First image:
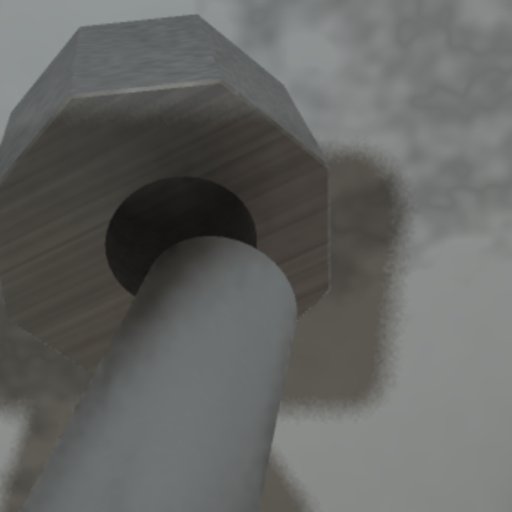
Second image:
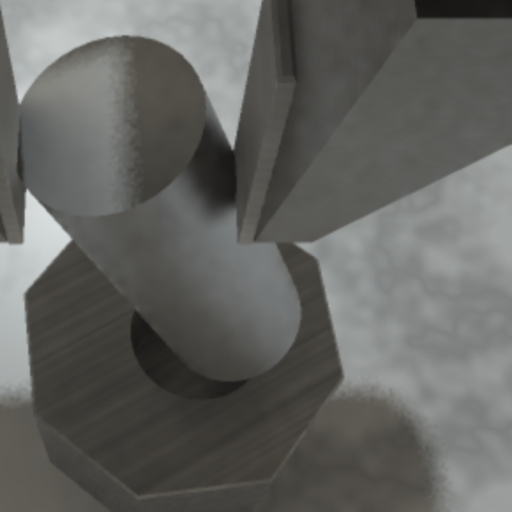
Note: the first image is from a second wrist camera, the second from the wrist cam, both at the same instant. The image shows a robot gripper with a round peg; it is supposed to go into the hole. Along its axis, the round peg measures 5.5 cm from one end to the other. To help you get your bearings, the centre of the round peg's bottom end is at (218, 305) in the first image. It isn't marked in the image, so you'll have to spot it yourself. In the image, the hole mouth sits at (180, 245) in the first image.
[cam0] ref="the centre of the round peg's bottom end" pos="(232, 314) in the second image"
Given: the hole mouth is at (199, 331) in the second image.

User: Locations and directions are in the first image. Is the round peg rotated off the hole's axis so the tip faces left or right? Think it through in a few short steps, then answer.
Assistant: Tip at (218, 305)
30 mm back along its center line: (156, 477)
If it were straight, that would be at (256, 491)
The difference has a component of 96.2 px left
At about 10.98 px/mm, that's 96.2 / 10.98 = 8.8 mm
Its tail end leans asin(8.8 / 30) = 17° that way, so its tip points right
=> right

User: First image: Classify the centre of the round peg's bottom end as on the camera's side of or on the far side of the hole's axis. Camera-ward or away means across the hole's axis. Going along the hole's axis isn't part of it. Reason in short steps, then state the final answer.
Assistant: The first image: tip at (218, 305), hole at (180, 245)
The second image: tip at (232, 314), hole at (199, 331)
Let g be the gap along the axis, d the offset away from the first image's camera, and s the offset to the right in the first image
s ≈ 3.4 mm
In the first image it looks 7.9 mm out along the axis: 0.5 g + 0.87 d - 0.03 s = 7.9
In the second image it looks 3.3 mm out along the axis: 0.32 g - 0.87 d + 0.38 s = 3.3
Solving: g = 12.2 mm, d = 2.2 mm
=> far side

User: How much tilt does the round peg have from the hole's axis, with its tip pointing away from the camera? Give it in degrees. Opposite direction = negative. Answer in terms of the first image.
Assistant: 4
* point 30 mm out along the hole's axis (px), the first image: (202, 390)
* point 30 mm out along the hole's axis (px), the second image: (213, 254)
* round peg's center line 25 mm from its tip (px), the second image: (186, 245)
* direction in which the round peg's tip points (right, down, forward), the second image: [0.30, 0.43, 0.85]
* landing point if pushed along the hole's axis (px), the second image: (224, 341)
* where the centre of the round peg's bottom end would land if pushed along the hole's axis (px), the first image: (208, 254)
